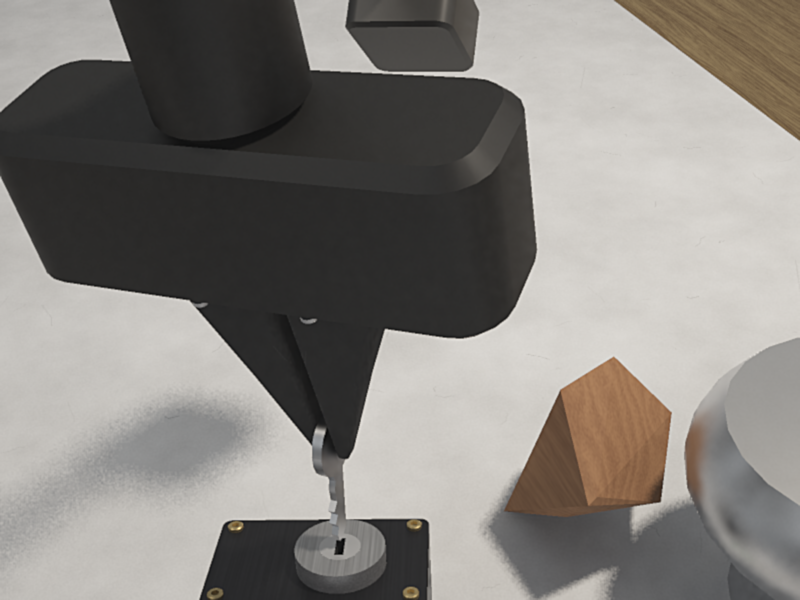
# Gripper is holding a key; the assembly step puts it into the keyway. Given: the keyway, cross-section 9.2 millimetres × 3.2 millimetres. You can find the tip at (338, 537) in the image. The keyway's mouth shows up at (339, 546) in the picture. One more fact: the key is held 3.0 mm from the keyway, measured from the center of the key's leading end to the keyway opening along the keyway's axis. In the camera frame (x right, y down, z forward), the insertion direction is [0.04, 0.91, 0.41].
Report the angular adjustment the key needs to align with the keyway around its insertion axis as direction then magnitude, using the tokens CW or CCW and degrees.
CCW 20.2
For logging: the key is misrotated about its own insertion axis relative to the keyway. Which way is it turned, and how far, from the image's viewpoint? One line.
clockwise 20.2 degrees
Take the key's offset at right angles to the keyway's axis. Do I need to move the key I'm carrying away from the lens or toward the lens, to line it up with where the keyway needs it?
I need to move it toward the lens.
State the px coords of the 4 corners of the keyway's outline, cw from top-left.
(336, 538), (345, 538), (343, 555), (333, 555)
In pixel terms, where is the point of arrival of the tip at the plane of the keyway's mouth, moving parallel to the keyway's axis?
(338, 544)
